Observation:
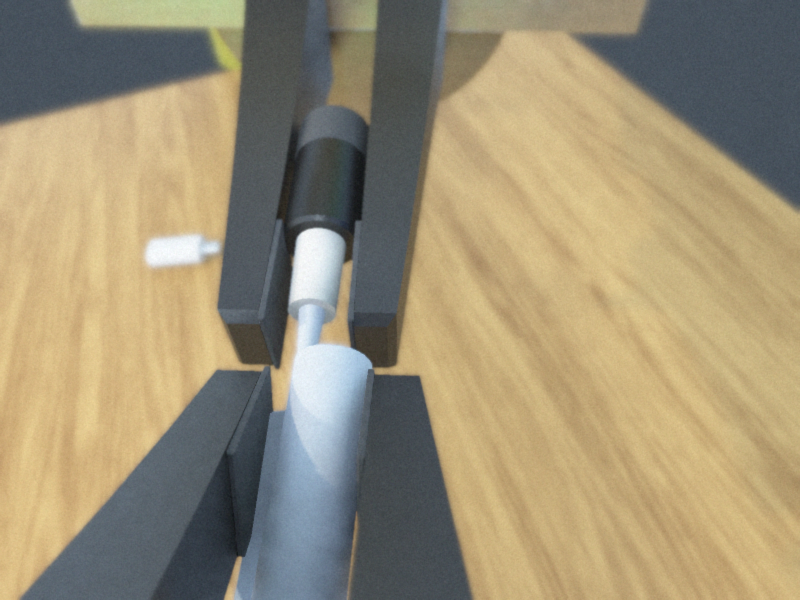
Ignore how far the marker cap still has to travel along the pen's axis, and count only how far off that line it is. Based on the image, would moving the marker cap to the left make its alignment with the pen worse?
No

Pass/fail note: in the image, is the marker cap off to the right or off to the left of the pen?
Off to the right

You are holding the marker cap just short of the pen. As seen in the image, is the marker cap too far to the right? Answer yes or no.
Yes

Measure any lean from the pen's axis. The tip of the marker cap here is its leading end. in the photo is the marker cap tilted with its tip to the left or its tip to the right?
right

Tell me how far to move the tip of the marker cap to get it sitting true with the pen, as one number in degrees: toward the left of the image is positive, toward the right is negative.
2°

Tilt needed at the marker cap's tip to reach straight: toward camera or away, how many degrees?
Away, 4°

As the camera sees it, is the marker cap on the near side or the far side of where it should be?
the near side
